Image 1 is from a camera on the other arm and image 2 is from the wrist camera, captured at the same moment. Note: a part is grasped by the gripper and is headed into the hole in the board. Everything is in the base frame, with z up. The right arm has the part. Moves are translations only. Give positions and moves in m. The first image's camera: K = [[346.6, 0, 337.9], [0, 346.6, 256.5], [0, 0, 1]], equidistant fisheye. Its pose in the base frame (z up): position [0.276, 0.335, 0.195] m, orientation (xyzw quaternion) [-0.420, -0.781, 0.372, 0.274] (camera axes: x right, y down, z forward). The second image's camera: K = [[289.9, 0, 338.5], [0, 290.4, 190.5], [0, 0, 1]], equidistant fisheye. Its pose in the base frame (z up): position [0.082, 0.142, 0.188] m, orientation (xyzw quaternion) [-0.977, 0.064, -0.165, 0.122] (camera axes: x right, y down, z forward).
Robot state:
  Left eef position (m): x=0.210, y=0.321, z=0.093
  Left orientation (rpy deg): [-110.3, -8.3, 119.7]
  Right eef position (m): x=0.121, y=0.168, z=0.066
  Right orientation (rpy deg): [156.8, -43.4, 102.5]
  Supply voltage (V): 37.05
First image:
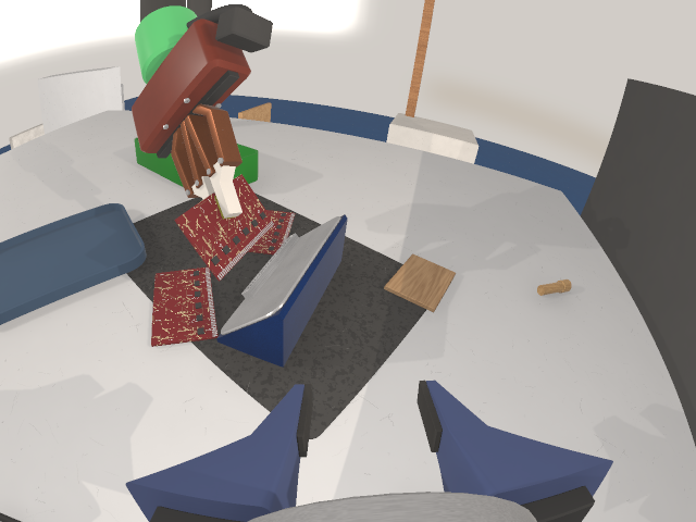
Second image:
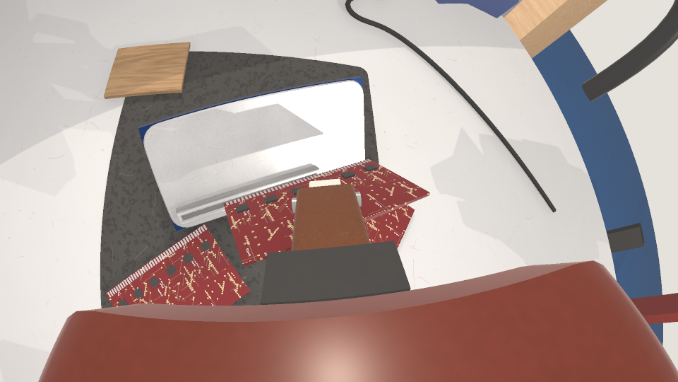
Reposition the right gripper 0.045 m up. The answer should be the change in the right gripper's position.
x=0.000, y=0.000, z=0.045
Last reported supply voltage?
37.05 V
